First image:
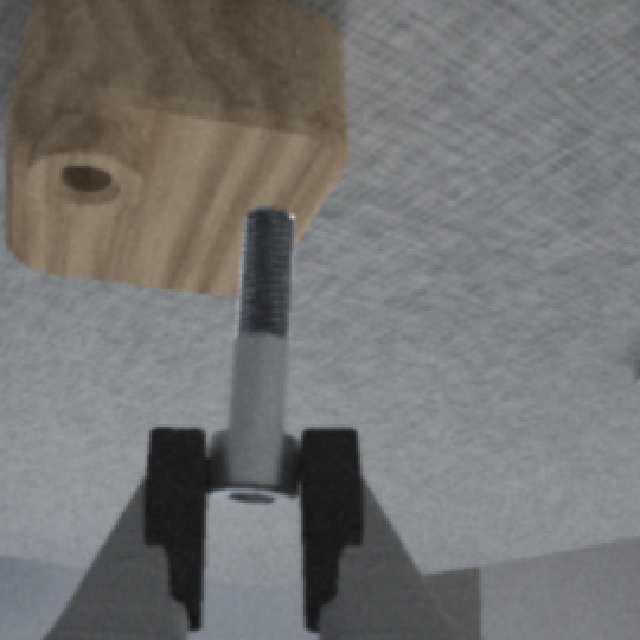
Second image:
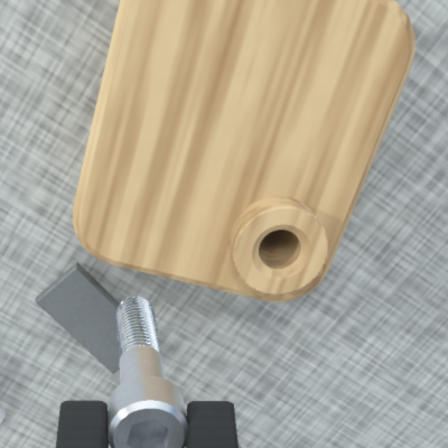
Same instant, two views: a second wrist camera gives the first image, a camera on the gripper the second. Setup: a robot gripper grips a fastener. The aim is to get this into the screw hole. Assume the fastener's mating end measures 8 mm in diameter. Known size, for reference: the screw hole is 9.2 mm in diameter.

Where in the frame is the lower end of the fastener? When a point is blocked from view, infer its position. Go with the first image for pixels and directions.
(270, 218)
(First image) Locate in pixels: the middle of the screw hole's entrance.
(84, 186)
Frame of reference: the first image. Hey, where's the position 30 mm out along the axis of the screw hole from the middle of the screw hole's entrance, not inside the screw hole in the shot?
(62, 350)
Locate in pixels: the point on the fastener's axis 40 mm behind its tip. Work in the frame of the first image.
(252, 478)
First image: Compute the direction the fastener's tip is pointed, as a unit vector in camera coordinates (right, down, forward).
[0.07, -0.91, 0.41]
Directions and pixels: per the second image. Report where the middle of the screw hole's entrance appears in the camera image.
(281, 252)
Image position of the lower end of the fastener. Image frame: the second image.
(135, 312)
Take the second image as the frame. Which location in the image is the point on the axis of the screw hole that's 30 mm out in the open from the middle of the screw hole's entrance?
(313, 314)
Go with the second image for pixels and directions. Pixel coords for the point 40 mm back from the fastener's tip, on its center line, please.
(147, 427)
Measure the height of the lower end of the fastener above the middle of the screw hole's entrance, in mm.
11 mm
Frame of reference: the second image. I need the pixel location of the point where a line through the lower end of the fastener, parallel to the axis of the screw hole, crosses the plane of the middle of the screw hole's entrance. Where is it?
(135, 290)
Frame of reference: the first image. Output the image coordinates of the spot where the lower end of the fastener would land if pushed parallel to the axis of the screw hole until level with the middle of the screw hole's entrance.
(271, 158)
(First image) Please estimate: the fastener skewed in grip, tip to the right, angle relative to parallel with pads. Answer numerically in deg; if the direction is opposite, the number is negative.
3.7
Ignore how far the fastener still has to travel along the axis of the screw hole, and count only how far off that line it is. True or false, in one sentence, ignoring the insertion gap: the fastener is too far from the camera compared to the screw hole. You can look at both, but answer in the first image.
False, it is not too far from the camera.
